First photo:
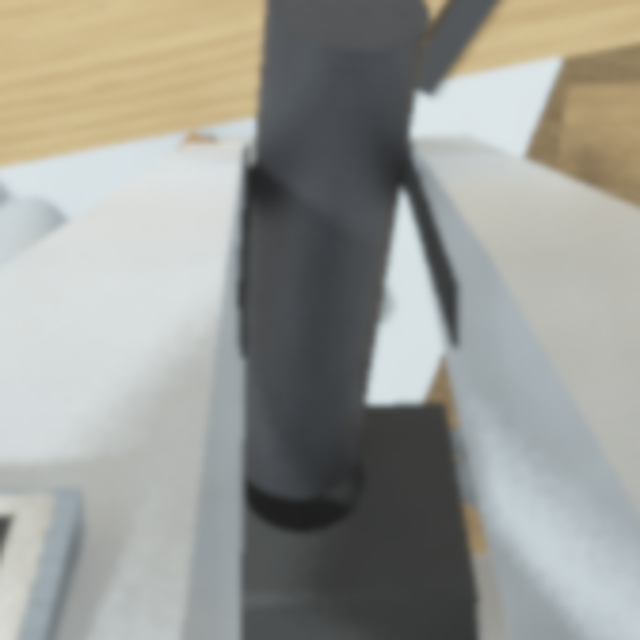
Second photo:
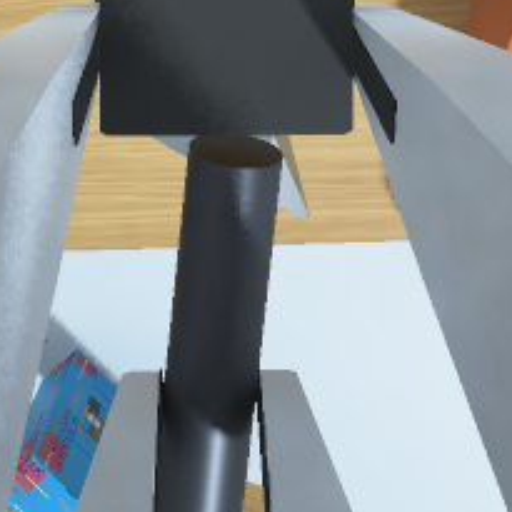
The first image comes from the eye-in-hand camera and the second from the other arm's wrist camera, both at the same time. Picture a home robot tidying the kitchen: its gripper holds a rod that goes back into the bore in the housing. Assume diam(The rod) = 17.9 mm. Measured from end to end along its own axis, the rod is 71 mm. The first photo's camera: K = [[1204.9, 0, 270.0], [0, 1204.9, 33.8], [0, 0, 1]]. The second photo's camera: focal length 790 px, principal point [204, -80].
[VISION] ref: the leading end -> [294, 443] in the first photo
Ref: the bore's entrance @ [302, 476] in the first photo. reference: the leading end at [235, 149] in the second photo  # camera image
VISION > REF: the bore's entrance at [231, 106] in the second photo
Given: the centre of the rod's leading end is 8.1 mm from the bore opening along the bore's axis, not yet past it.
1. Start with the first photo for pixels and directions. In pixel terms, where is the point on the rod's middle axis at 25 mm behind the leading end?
[310, 314]

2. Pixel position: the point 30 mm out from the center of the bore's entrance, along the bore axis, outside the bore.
[297, 331]

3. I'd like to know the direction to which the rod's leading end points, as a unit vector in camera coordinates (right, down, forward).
[-0.07, 0.84, 0.53]

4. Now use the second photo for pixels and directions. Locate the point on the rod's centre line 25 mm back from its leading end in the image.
[222, 276]

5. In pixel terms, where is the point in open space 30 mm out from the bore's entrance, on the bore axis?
[231, 261]

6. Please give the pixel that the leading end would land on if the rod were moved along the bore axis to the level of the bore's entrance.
[235, 107]

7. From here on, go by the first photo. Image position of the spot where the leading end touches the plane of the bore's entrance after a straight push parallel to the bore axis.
[296, 480]

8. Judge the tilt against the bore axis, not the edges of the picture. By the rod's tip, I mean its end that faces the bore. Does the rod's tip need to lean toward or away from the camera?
It needs to lean away from the camera.

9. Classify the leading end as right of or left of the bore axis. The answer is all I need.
Left

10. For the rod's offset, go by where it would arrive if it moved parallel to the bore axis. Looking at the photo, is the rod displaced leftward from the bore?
Yes

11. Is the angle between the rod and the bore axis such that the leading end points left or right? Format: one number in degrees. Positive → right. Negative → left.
-6

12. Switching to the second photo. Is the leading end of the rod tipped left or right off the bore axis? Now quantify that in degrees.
Right, 6 deg
